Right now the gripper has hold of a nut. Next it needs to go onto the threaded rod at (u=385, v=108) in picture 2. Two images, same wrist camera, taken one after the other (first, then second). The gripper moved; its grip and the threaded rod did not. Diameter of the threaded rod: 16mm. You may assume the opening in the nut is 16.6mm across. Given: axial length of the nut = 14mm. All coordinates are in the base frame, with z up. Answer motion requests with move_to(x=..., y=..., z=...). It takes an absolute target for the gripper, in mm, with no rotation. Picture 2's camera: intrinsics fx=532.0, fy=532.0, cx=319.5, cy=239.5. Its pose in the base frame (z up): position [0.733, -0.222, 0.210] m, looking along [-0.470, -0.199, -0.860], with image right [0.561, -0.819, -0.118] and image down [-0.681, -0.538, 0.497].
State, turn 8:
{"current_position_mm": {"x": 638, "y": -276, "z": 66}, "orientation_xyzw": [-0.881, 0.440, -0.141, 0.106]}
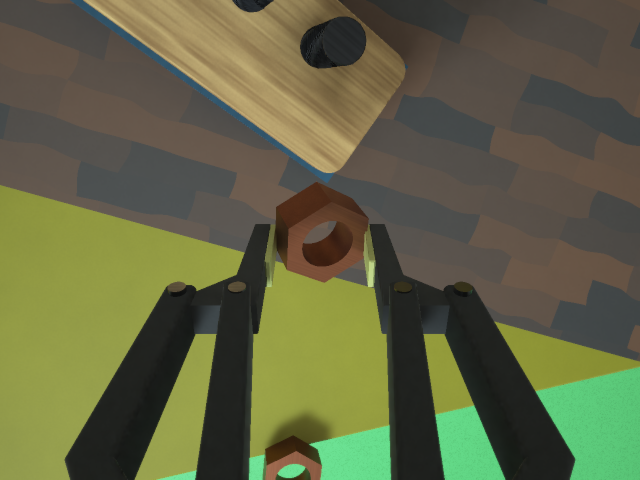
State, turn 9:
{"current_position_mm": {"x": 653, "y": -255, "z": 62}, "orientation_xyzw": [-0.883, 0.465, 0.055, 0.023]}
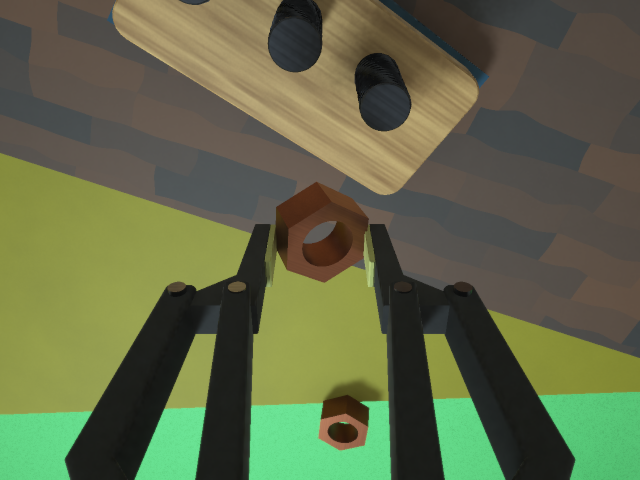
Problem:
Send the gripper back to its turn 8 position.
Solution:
move_to(x=638, y=-276, z=66)
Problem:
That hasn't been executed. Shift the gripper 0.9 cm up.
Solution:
move_to(x=653, y=-255, z=71)
